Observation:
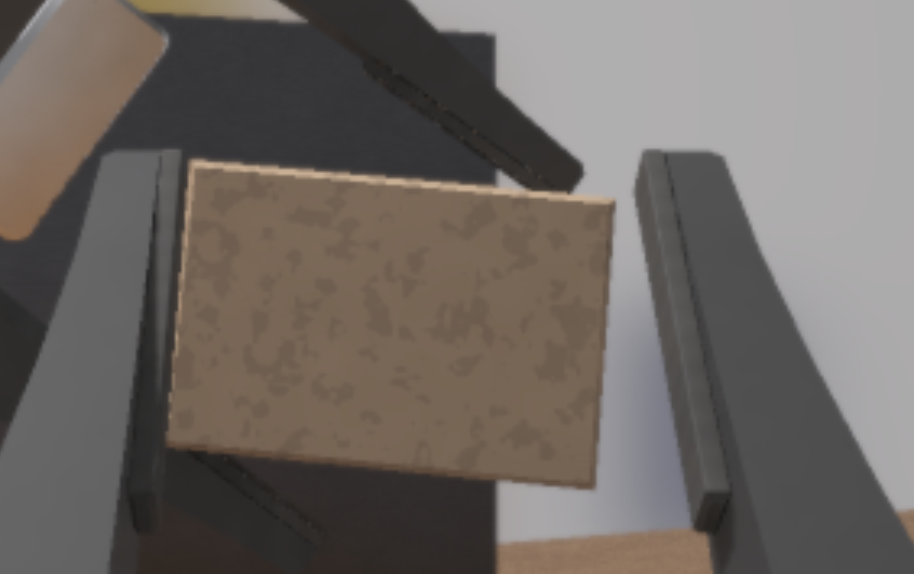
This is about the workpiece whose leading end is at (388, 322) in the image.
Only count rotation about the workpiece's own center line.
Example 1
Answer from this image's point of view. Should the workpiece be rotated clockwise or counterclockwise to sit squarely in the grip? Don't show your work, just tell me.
clockwise
